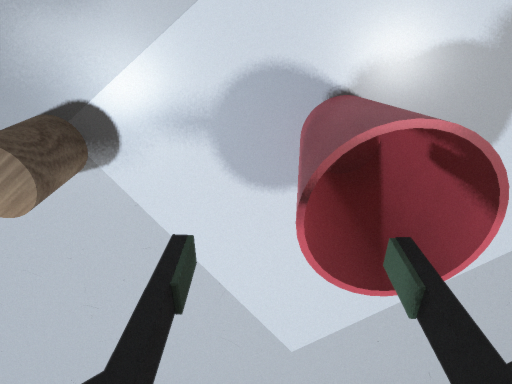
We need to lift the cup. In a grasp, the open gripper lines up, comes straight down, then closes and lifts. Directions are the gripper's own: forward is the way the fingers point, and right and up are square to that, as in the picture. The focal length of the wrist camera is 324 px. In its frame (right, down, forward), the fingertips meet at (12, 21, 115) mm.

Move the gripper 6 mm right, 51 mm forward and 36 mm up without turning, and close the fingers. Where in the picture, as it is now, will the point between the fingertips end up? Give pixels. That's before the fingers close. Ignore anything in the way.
(299, 112)

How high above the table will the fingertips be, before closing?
88 mm

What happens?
A finger hits the cup on the way in.

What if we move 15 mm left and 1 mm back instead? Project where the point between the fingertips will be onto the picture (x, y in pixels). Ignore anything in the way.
(247, 251)

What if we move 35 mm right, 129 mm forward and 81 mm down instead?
(317, 232)

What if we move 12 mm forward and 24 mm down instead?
(285, 277)

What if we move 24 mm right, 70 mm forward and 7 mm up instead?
(326, 159)
